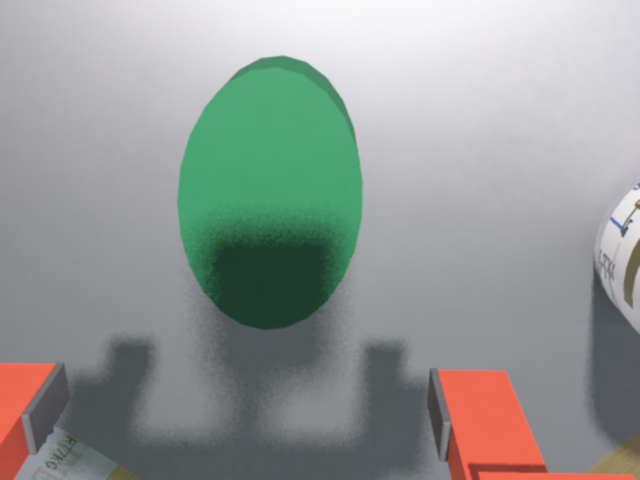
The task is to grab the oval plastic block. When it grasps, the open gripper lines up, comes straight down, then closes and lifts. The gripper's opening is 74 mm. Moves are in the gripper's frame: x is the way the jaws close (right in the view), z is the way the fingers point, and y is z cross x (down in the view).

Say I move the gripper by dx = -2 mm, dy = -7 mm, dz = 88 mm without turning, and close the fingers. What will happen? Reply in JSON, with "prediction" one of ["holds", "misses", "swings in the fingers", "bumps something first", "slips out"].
{"prediction": "misses"}
